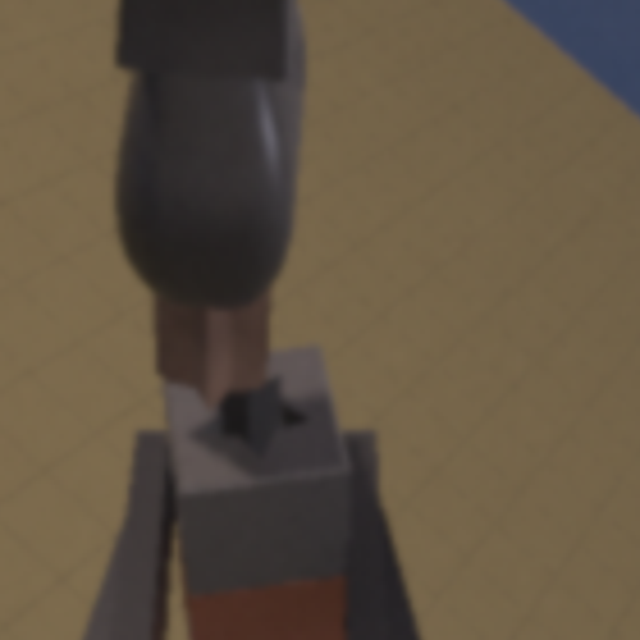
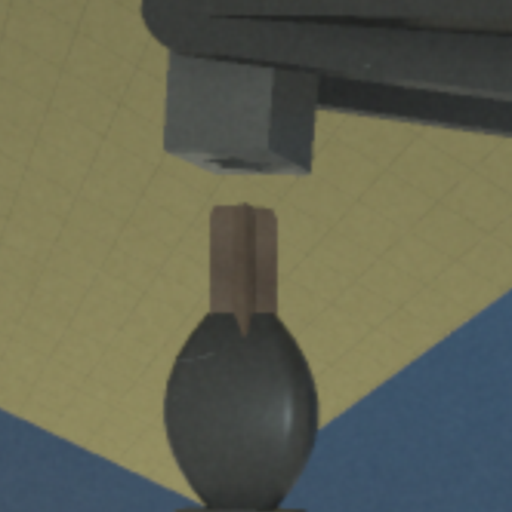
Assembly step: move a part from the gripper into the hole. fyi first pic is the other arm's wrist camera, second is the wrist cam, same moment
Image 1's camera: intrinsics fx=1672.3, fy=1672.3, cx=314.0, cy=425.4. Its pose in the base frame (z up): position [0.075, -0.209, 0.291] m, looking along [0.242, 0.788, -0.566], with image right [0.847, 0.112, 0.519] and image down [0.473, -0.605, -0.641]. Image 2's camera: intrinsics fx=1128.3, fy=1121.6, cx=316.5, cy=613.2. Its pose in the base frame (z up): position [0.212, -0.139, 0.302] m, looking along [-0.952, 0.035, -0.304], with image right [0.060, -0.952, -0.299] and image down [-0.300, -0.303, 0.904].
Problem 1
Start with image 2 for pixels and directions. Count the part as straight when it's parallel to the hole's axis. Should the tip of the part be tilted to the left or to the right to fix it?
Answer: The tip should be tilted to the right.
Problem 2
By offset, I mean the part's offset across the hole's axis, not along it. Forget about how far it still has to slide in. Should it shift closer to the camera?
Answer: Yes
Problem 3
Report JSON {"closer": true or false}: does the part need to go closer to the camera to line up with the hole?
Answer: {"closer": true}
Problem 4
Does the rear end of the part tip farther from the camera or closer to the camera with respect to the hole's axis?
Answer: closer
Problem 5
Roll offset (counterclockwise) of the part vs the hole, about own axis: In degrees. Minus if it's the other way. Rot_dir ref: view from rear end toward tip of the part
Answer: -13
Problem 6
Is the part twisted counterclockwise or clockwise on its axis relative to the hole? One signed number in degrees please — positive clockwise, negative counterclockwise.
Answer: 13
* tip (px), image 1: [213, 373]
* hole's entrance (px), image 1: [252, 413]
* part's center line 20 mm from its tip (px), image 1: [213, 185]
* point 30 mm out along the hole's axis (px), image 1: [241, 99]
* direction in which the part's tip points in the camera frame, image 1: [-0.05, 0.58, 0.81]
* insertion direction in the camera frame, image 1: [0.00, 0.65, 0.76]
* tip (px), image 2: [242, 209]
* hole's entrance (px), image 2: [238, 164]
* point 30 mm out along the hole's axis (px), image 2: [221, 420]
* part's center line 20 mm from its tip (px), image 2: [242, 376]
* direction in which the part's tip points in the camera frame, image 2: [0.01, -0.99, -0.14]
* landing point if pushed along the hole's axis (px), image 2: [245, 169]
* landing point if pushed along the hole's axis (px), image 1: [215, 413]
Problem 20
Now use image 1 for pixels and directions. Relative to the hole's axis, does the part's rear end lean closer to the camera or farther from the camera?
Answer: closer
